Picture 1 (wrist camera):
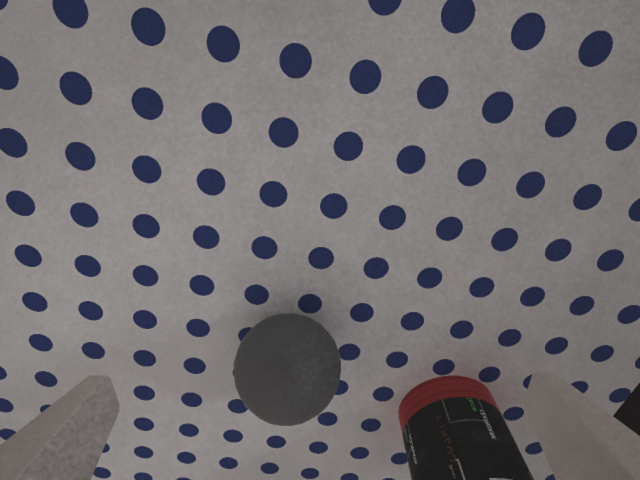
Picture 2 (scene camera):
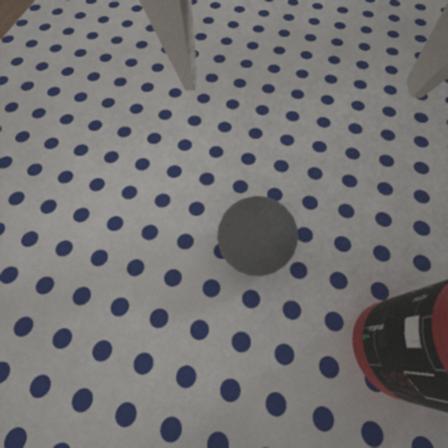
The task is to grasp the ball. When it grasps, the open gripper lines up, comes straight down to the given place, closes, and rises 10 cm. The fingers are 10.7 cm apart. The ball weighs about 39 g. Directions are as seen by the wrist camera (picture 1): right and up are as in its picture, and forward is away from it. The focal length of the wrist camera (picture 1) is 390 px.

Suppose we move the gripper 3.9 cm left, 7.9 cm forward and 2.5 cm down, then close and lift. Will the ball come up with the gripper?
Yes
